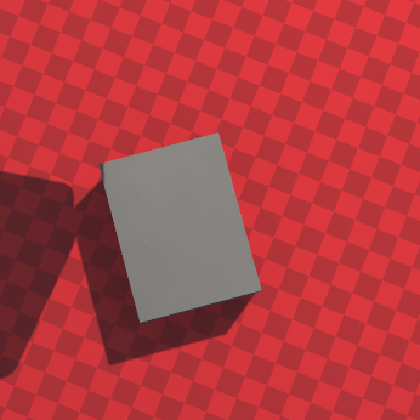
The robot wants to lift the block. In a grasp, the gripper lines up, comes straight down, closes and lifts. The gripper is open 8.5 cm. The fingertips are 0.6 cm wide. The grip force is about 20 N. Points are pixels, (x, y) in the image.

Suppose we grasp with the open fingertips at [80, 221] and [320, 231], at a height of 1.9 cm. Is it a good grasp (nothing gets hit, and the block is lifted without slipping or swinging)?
Yes.
